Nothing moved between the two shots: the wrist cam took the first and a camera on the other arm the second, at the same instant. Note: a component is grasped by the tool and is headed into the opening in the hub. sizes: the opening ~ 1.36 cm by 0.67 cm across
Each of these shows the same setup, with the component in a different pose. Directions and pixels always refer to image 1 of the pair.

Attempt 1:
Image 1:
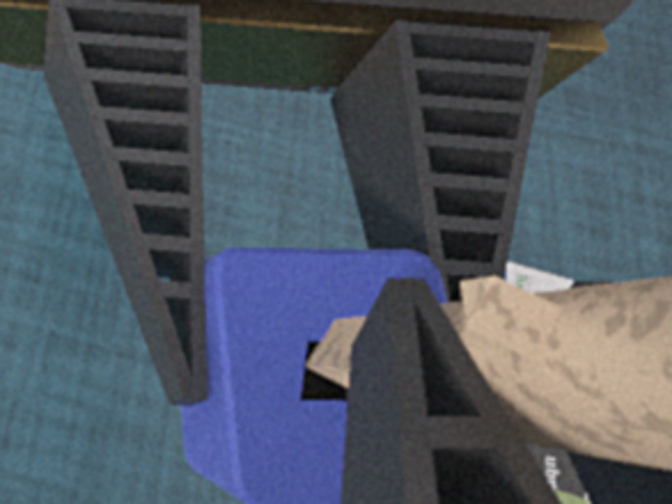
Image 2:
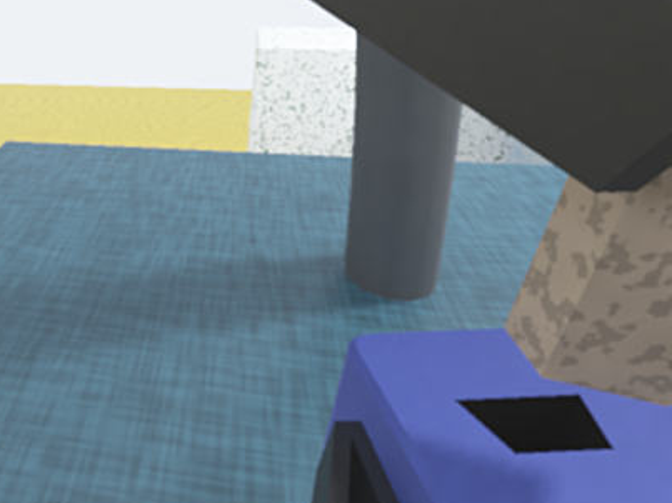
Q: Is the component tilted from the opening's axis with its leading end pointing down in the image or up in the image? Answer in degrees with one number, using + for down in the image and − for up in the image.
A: 0
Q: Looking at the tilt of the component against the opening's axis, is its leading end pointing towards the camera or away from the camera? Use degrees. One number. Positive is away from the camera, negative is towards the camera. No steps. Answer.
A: 0
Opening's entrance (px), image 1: (350, 371)

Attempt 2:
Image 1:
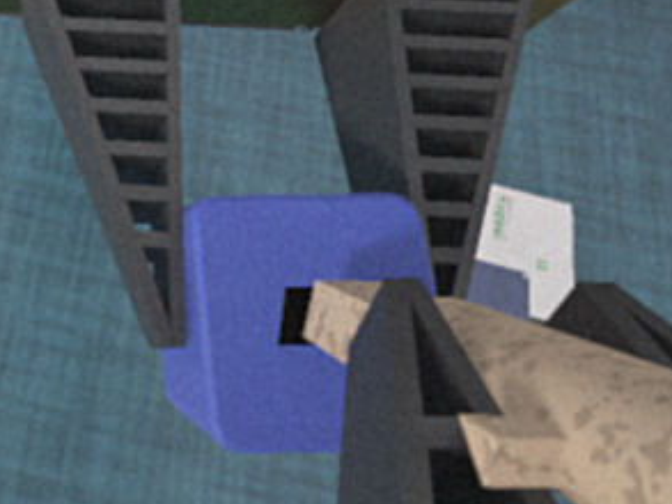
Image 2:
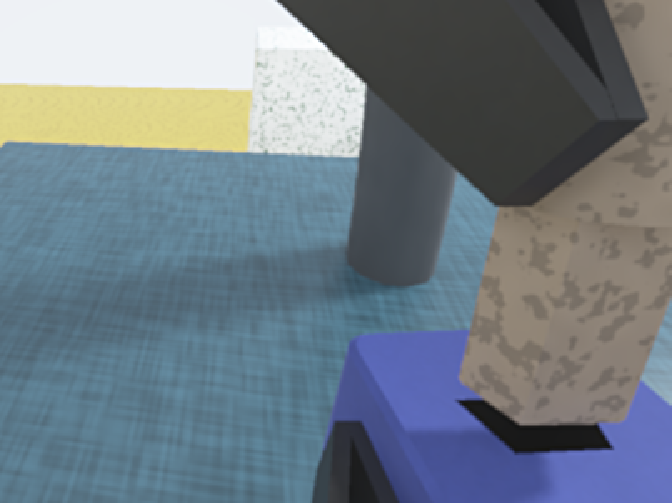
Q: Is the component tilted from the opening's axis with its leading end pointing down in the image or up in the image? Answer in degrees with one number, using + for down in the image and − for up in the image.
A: -9
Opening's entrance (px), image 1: (327, 315)

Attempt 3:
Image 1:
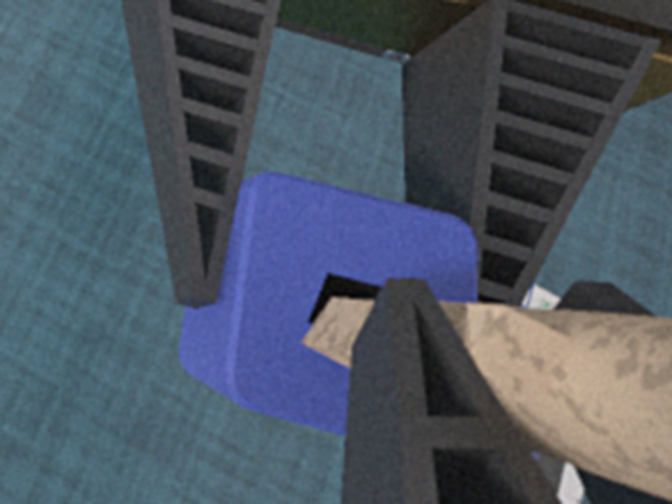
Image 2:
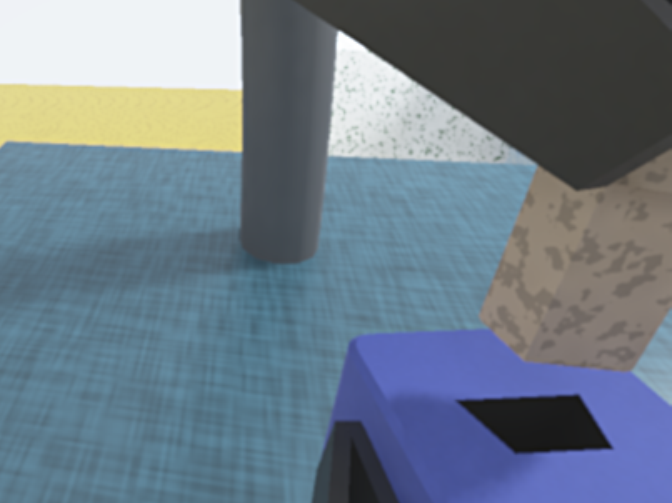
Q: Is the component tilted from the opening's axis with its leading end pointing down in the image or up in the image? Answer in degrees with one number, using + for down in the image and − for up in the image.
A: 0
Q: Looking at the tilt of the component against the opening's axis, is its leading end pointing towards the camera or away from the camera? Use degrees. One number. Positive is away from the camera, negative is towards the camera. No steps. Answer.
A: 0
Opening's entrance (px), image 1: (362, 308)

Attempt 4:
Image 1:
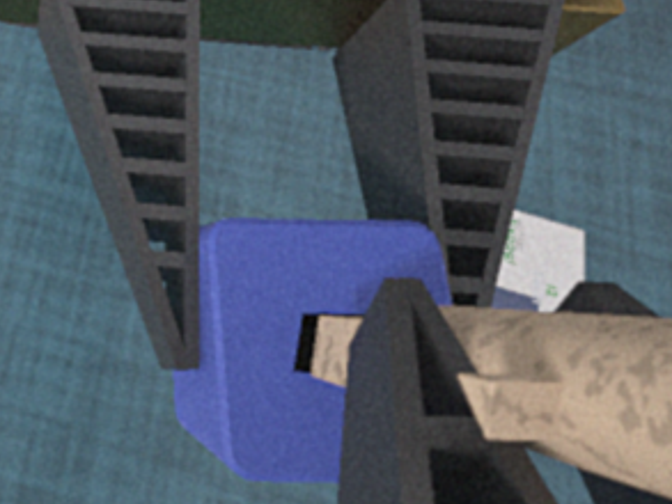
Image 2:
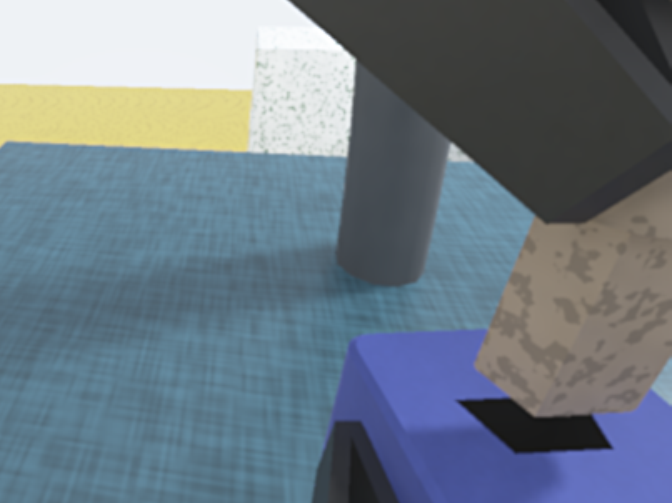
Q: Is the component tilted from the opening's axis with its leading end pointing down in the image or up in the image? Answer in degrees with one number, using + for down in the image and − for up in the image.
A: 0
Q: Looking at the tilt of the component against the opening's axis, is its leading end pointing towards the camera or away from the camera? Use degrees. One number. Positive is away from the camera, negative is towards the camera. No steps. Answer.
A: 0
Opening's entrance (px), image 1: (344, 343)
